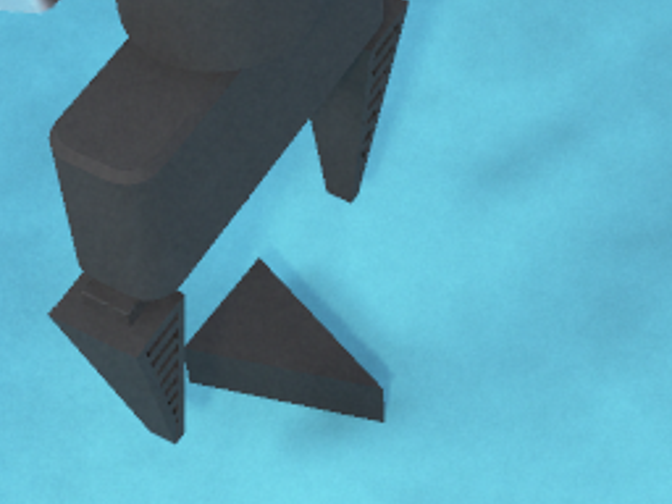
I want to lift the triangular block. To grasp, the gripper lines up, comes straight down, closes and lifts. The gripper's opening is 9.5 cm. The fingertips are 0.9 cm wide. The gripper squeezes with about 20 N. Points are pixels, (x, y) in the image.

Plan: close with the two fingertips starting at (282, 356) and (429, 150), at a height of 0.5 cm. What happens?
A finger hits the triangular block on the way in.
